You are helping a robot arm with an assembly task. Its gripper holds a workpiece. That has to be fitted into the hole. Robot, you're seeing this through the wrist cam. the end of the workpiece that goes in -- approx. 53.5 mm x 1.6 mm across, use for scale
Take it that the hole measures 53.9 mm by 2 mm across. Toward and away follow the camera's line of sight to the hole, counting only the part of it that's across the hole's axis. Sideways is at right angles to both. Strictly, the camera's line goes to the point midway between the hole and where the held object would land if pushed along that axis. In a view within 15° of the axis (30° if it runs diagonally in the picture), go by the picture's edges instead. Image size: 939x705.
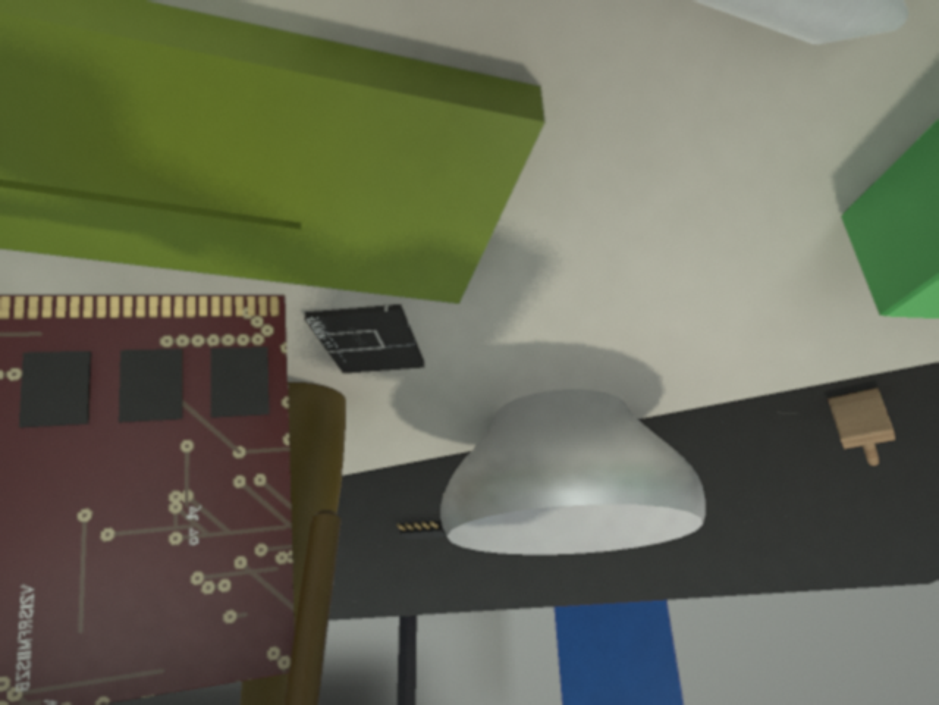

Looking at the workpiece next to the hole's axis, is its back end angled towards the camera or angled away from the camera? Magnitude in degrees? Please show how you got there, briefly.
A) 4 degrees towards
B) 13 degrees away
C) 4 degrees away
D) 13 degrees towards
If it were straight, the workpiece would be seen about 61° from end-on
It's seen about 74° from end-on
Its back end leans 74 - 61 = 13° away from the camera, so its leading end points towards the camera
Answer: B

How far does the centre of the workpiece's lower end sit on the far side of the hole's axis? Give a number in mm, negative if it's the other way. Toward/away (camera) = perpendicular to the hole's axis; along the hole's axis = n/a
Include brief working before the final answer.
Leading end at (124, 295), hole at (134, 202)
Gap along the axis ≈ 11.7 mm
Pushed straight in, it lands at (139, 241)
Its miss has a component of 35.8 px away from the camera
Scale that way ≈ 3.27 px/mm
Offset = 35.8 / 3.27 = 10.9 mm
Answer: +10.9

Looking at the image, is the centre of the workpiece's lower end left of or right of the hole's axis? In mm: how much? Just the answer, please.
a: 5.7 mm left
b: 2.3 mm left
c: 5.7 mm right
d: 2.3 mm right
d

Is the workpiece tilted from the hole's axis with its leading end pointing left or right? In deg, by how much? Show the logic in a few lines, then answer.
Leading end at (124, 295)
50 mm back along its center line: (116, 600)
If it were straight, that would be at (37, 607)
The difference has a component of 80.9 px right
At about 7.86 px/mm, that's 80.9 / 7.86 = 10.3 mm
Its back end leans asin(10.3 / 50) = 12° that way, so its leading end points left
Answer: Left, 12 degrees

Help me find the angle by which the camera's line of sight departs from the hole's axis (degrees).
54 degrees

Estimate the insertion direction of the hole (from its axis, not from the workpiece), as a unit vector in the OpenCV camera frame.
[-0.03, -0.89, 0.46]

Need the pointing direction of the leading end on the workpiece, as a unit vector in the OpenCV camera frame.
[-0.08, -0.98, 0.19]
